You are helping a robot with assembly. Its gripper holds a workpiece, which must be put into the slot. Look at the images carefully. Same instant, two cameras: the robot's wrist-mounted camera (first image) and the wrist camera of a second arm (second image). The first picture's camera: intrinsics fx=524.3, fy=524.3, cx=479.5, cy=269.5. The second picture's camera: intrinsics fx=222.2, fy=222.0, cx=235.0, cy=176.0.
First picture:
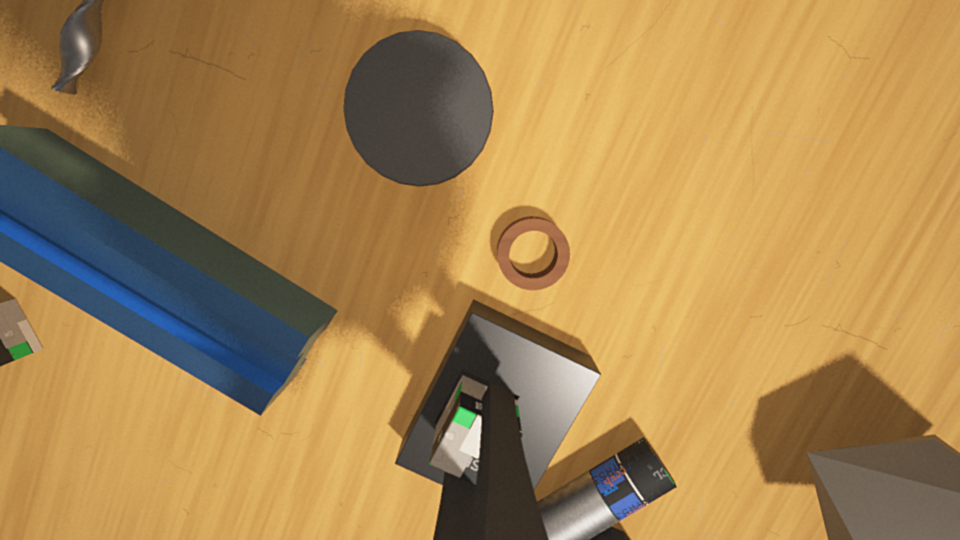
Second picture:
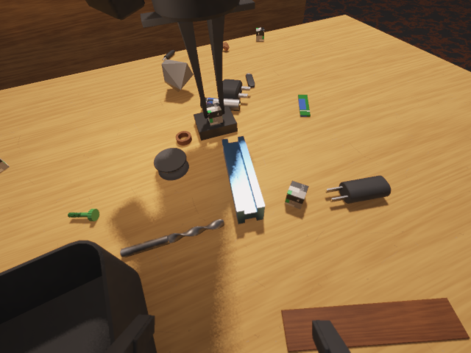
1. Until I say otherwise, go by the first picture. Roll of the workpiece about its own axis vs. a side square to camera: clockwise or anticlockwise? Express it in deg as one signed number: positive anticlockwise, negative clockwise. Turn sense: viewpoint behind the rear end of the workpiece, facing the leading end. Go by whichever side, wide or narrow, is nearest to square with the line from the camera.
-25
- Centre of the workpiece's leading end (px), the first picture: (476, 412)
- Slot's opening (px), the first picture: (476, 409)
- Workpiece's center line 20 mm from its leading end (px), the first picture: (475, 446)
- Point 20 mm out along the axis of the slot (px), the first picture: (475, 442)
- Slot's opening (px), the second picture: (215, 121)
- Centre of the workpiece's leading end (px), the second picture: (215, 120)
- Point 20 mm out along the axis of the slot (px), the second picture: (213, 109)
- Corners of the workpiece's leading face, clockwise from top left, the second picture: (207, 117), (219, 115), (223, 122), (210, 125)
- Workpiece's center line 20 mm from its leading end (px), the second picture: (213, 108)
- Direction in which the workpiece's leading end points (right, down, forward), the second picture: [0.05, 0.62, 0.79]
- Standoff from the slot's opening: 2.0 mm
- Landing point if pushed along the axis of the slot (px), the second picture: (215, 121)
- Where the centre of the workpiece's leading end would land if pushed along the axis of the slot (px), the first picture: (476, 409)
